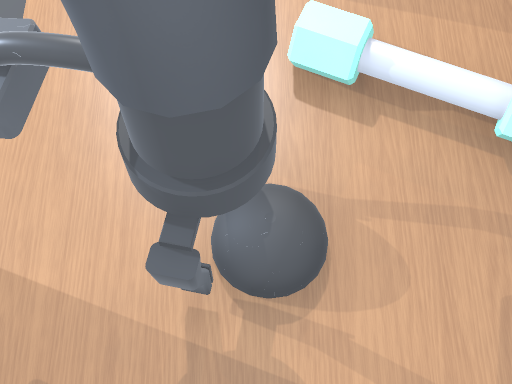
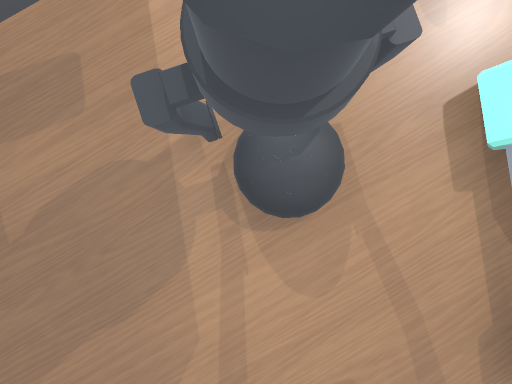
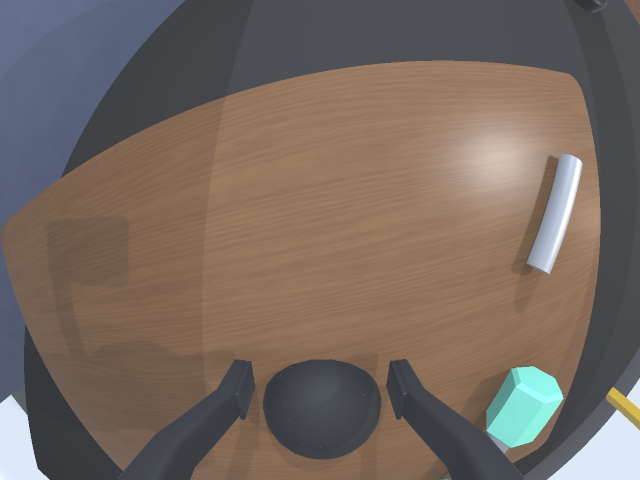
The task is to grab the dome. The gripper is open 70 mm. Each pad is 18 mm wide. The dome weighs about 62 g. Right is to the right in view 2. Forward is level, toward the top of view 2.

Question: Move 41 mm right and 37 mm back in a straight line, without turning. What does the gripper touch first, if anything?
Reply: The dome
